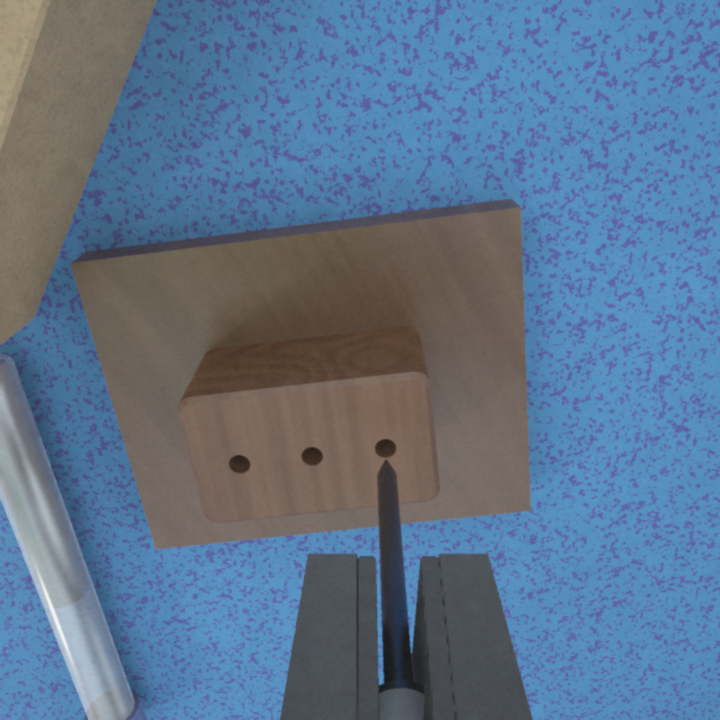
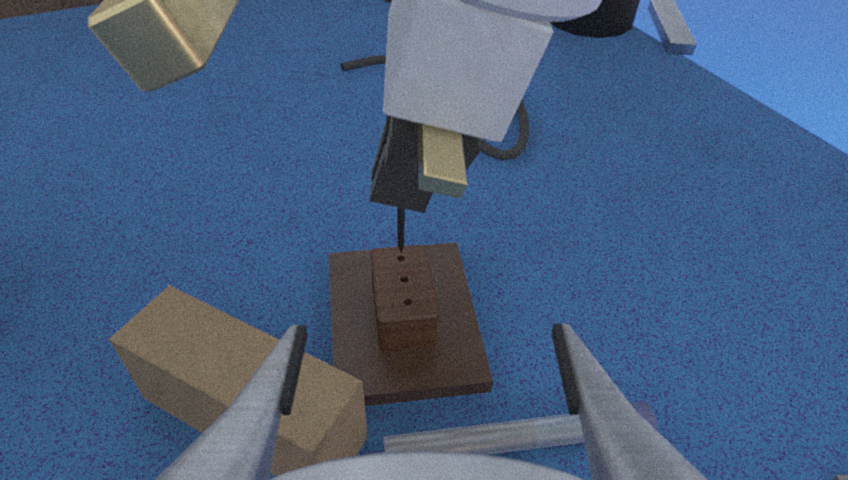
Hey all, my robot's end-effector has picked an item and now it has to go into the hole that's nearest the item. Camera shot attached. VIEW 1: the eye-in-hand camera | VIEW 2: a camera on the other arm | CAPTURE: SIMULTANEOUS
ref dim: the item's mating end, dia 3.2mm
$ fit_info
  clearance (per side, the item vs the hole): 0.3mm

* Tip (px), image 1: (386, 460)
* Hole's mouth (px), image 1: (385, 448)
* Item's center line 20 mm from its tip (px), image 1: (390, 537)
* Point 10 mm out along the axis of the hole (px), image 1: (387, 481)
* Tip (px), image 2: (400, 252)
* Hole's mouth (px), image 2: (400, 258)
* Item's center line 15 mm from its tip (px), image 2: (400, 227)
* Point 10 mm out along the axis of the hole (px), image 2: (400, 242)
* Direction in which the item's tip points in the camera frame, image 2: [-0.02, 0.71, 0.71]
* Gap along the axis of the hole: 3.9 mm
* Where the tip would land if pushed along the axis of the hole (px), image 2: (400, 258)
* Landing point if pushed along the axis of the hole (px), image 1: (385, 448)
